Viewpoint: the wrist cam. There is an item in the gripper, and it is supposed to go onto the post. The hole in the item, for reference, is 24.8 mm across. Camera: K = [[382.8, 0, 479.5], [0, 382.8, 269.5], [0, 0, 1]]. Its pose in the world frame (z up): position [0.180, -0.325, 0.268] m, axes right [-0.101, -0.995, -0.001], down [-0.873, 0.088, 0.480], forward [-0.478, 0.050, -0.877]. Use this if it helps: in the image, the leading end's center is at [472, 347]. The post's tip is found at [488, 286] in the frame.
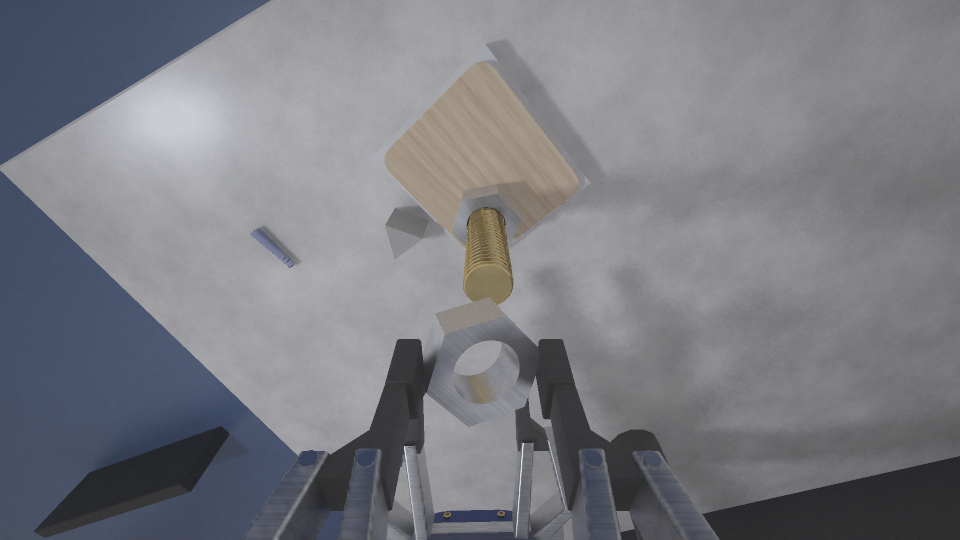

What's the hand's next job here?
Tilt the item's back end 15.8° to the left and 13.8° away from the viewer, pivoting on its leading end. Move the item 6.9 mm to the right and 10.2 mm toward the viewer. Then guide it straight on.
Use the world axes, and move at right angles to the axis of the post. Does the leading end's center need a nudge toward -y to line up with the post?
Yes
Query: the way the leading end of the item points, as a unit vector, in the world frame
[-0.20, 0.29, -0.93]
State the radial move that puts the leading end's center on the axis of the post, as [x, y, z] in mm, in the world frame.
[9.5, -7.9, 0.0]
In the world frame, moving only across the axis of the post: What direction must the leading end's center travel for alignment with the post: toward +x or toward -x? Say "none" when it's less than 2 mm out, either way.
+x
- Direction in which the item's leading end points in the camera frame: [-0.27, -0.25, 0.93]
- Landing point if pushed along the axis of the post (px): [473, 304]
